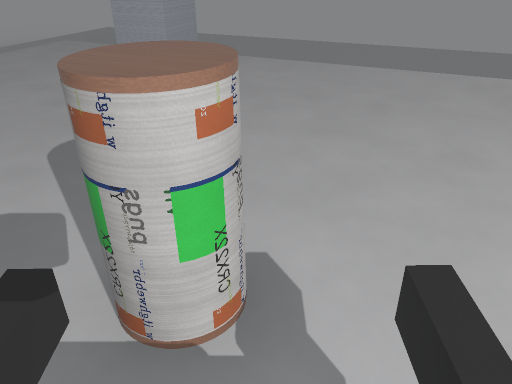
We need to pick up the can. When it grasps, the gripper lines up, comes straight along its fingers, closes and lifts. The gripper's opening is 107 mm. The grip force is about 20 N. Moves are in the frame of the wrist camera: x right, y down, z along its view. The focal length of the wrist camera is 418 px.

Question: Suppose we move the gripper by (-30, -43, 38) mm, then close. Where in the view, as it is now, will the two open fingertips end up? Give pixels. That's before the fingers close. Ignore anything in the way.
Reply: (33, 166) and (294, 163)

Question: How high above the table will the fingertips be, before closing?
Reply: 80 mm

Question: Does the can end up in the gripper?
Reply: Yes.
